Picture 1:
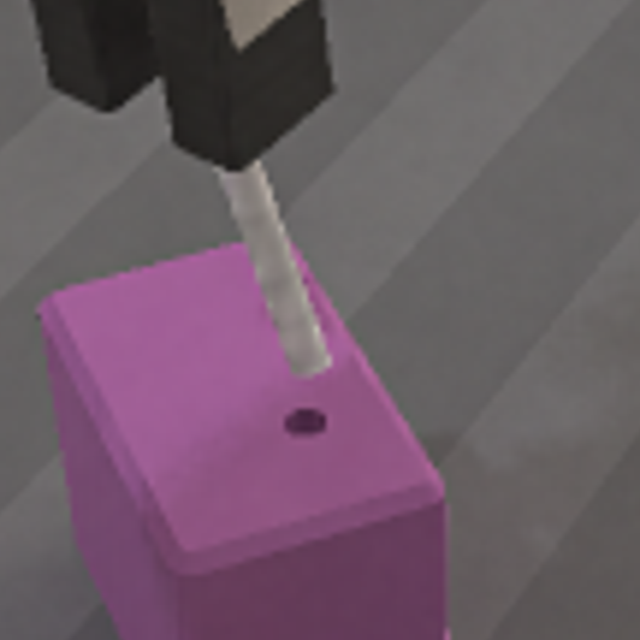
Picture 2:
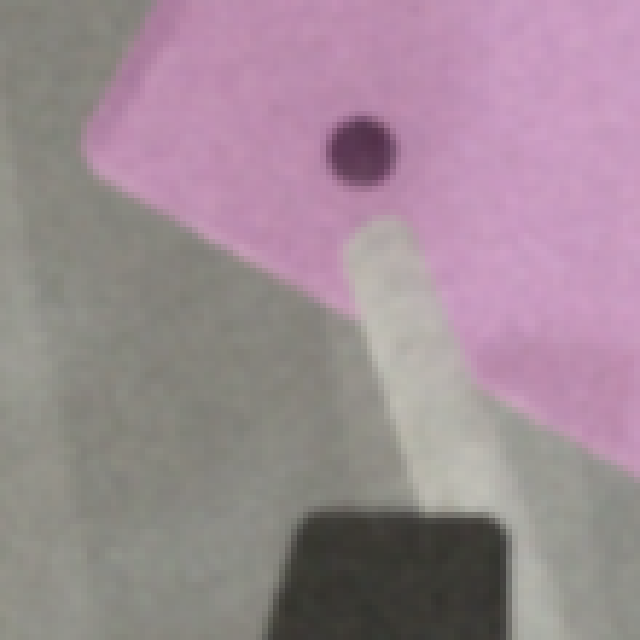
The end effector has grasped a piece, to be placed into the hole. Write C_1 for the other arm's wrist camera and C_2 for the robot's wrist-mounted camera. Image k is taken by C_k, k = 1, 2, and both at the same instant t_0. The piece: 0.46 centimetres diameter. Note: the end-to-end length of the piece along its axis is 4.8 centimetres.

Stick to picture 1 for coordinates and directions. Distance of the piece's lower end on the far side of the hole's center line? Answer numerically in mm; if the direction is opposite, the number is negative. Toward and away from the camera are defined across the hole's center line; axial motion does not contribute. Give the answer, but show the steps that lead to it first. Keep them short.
Picture 1: tip at (311, 367), hole at (305, 422)
Picture 2: tip at (381, 253), hole at (361, 152)
Let g be the gap along the axis, d the offset away from picture 1's camera, and s the offset to the right in picture 1
s ≈ 1.1 mm
In picture 1 it looks 6.2 mm out along the axis: 0.75 g + 0.66 d = 6.2
In picture 2 it looks 2.9 mm across the axis (right is positive): 0.85 d - 0.53 s = 2.9
Solving: g = 4.7 mm, d = 4.1 mm
Answer: 4.1
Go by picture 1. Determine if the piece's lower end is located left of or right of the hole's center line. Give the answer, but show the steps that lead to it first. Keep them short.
Tip at (311, 367), hole at (305, 422)
Gap along the axis ≈ 4.7 mm
Pushed straight in, it lands at (313, 398)
Its miss has a component of 9.7 px right
Scale that way ≈ 8.78 px/mm
Offset = 9.7 / 8.78 = 1.1 mm
Answer: Right
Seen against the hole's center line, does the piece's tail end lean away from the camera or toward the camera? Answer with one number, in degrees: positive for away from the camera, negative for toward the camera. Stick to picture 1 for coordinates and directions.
15
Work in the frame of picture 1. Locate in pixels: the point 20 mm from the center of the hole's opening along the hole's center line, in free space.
(295, 283)
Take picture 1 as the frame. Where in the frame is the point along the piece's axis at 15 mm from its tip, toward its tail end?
(269, 249)
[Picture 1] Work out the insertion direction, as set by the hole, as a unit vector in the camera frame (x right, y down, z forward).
[0.01, 0.69, 0.72]
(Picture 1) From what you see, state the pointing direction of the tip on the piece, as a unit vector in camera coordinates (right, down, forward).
[0.28, 0.81, 0.51]
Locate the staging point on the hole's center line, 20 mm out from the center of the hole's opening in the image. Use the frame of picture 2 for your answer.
(303, 364)
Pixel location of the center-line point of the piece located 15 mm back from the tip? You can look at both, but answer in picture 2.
(442, 421)
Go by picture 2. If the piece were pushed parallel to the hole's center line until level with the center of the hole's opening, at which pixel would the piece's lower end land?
(391, 208)
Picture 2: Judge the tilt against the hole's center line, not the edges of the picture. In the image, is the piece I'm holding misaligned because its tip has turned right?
No
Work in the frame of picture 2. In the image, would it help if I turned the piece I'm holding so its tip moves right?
Yes
